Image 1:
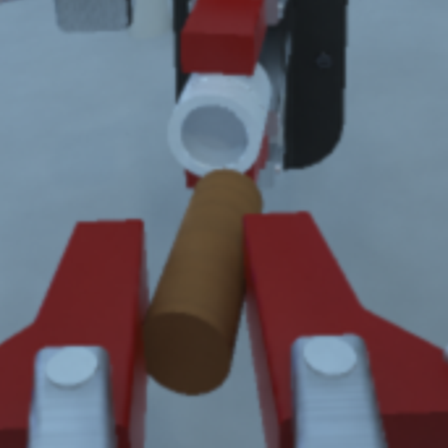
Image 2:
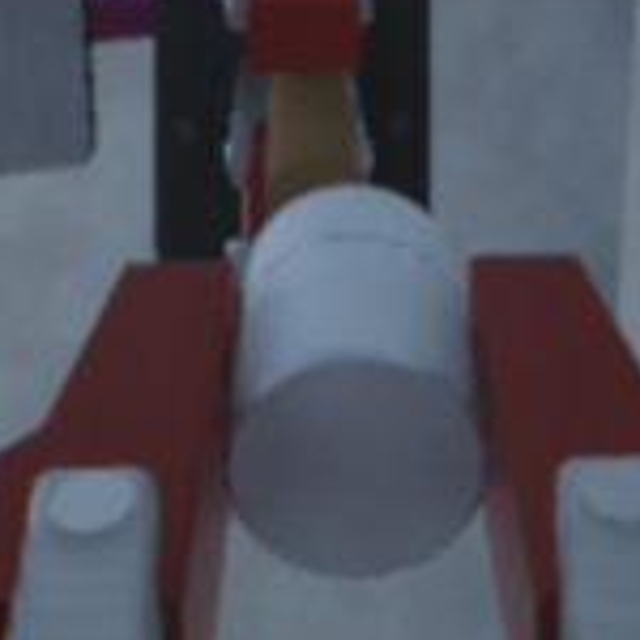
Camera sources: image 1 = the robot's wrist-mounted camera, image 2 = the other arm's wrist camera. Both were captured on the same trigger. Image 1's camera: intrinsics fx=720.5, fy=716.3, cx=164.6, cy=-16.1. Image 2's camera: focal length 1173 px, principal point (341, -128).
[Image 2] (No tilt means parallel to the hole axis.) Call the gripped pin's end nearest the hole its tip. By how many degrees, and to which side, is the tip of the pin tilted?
2° to the right
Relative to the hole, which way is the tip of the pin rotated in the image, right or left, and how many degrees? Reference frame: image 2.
Right, 2 degrees
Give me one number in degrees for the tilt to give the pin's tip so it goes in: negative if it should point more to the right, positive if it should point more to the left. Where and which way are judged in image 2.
+2°
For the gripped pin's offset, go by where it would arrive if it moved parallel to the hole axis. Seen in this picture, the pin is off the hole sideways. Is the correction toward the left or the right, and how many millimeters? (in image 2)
Toward the right, 4.0 mm
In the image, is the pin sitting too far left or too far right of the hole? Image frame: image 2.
Left
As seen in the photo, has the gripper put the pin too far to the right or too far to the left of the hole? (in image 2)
It has put it too far to the left.
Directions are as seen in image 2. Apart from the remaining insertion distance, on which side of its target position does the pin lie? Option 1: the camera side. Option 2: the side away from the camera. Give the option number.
2
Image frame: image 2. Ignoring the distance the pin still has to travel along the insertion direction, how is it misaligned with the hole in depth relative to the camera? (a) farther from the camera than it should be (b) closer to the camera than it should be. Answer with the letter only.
a
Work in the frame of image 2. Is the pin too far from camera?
Yes
